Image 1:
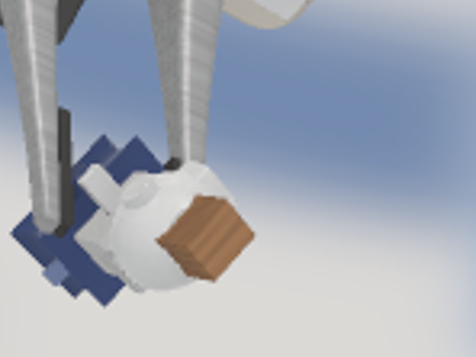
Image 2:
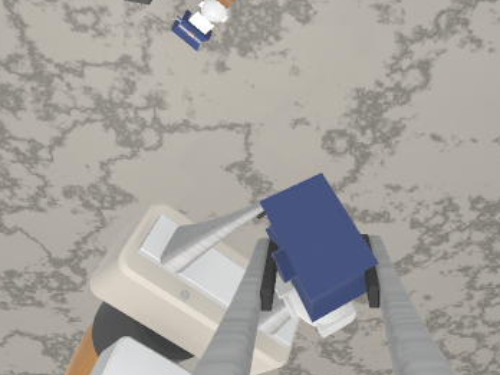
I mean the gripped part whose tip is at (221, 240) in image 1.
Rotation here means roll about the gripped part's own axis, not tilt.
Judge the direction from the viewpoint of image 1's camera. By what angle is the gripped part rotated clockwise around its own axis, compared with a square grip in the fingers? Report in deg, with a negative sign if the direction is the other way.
27
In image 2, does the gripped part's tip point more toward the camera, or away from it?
Away
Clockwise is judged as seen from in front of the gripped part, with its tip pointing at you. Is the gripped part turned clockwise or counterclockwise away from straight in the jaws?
Clockwise
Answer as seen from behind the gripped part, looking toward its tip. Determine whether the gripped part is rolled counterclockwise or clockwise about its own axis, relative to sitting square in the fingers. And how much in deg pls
Counterclockwise, 27°
